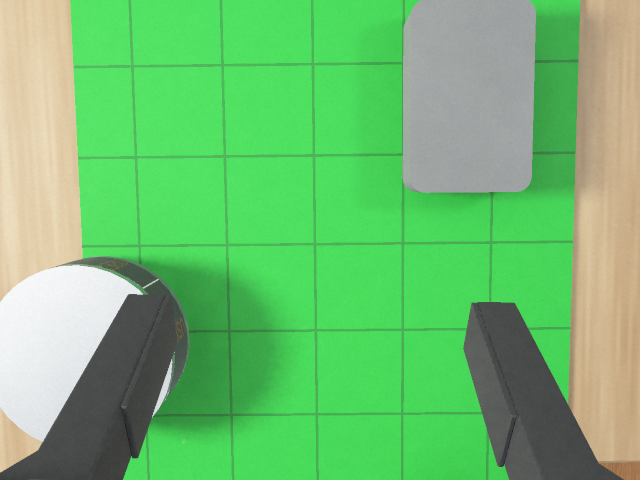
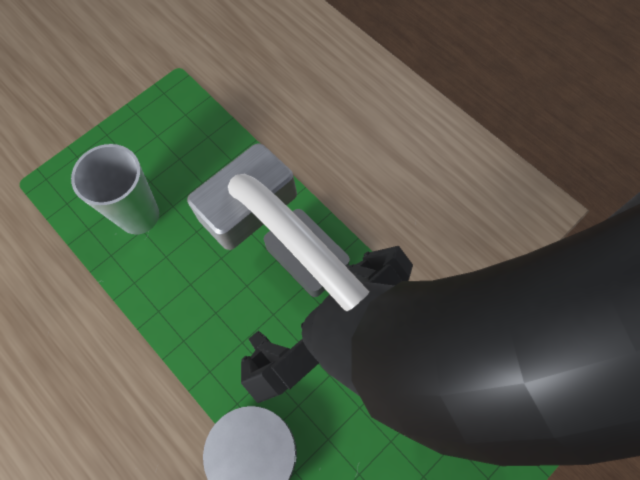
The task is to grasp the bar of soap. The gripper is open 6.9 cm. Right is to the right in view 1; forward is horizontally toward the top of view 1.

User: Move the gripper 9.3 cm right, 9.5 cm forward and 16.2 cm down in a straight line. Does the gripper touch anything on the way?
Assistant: Yes.
